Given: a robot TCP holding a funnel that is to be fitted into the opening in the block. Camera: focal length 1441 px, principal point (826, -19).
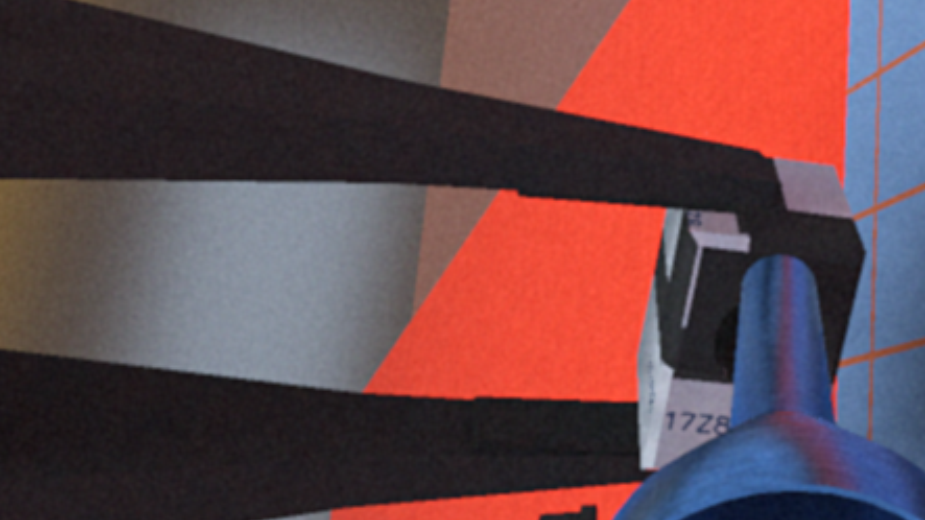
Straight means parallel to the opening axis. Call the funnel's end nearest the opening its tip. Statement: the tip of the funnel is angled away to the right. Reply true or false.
true

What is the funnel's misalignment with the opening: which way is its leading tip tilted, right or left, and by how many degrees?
Right, 6 degrees

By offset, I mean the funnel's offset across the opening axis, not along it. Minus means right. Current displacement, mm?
-3.5 mm

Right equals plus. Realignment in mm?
-3.5 mm

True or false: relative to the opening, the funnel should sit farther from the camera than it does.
True

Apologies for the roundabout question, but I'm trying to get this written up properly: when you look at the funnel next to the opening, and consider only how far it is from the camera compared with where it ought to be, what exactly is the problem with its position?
It's too close to the camera

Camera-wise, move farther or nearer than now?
Farther

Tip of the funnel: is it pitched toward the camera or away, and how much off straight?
Away, 2°
